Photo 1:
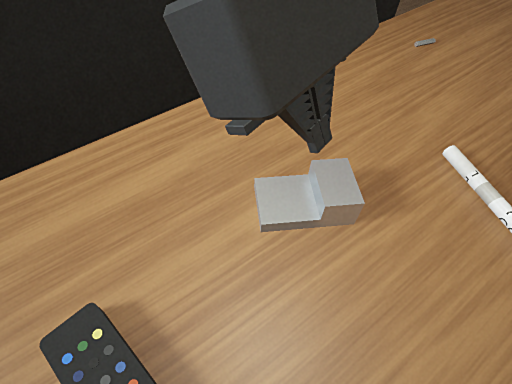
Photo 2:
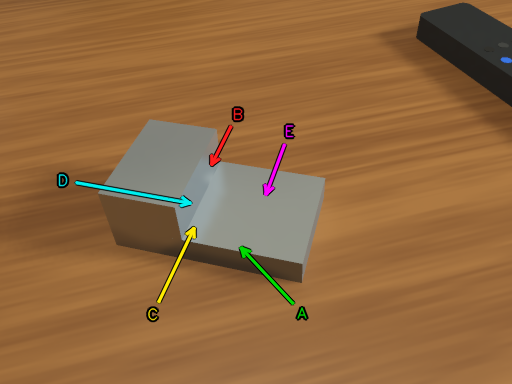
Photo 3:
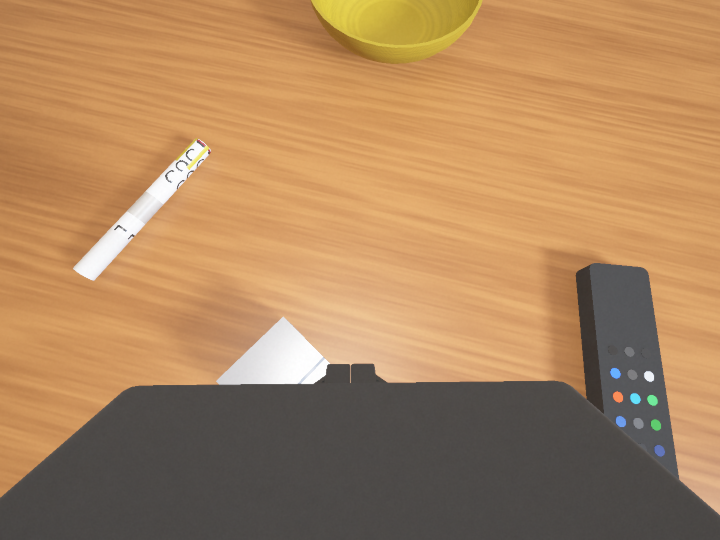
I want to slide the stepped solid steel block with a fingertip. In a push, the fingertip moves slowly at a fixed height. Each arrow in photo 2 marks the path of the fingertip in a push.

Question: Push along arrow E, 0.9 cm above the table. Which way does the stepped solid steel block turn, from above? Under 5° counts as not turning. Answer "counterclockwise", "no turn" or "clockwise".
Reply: clockwise
